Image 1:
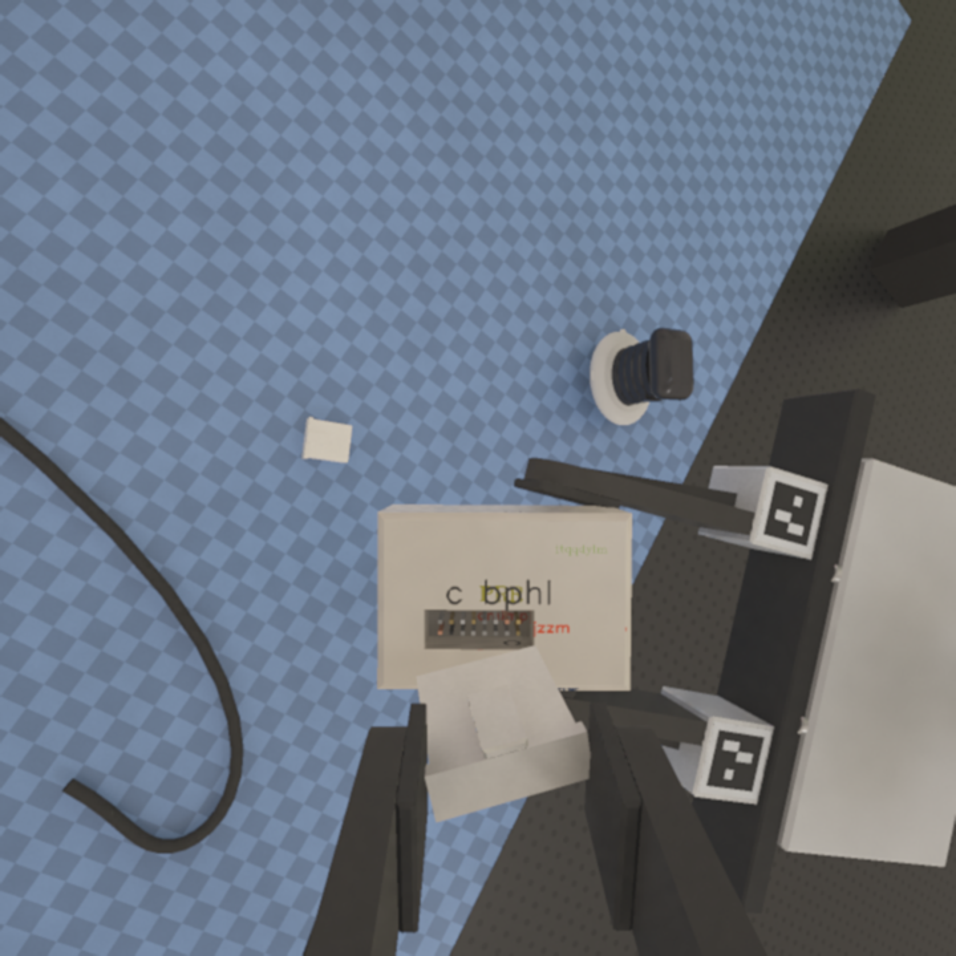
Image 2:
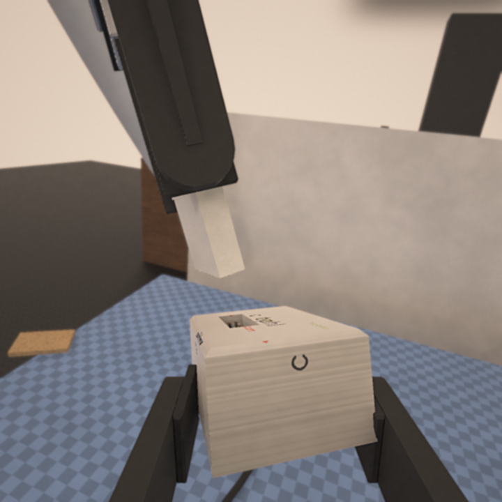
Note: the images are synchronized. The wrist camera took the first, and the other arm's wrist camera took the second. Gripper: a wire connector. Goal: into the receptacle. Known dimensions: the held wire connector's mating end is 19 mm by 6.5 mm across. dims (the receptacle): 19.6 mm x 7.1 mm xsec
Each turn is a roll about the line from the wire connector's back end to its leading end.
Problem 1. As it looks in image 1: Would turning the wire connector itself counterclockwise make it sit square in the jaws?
No
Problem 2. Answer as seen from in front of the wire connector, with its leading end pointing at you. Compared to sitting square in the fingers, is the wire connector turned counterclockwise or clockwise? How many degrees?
Clockwise, 11 degrees
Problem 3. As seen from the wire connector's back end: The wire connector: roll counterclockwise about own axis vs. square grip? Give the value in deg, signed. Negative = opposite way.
11
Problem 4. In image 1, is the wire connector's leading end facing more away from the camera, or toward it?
Away
